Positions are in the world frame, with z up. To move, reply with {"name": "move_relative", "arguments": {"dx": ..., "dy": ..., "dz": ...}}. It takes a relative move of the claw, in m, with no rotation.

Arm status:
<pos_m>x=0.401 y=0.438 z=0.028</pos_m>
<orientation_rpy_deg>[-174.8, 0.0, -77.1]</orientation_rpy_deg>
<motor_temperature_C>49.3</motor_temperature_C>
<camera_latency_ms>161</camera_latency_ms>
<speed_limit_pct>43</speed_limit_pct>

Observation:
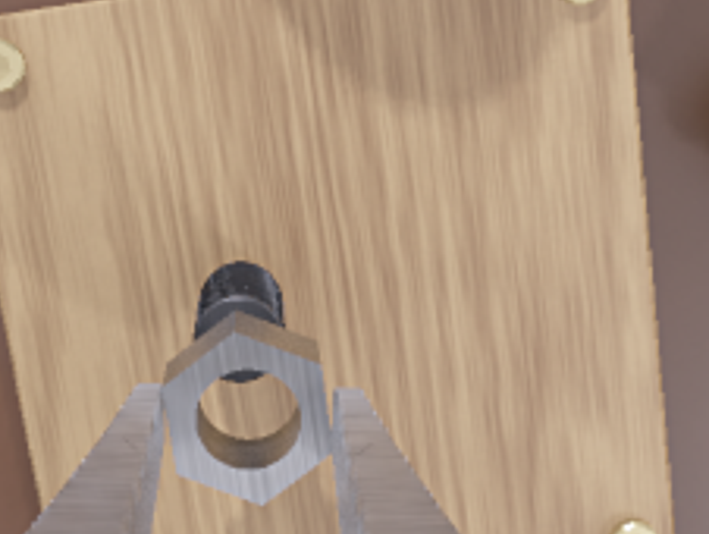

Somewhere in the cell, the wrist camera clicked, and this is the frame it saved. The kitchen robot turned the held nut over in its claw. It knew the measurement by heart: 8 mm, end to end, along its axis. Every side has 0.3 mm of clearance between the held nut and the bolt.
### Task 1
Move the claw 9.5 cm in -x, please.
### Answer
{"name": "move_relative", "arguments": {"dx": -0.095, "dy": 0.000, "dz": 0.000}}
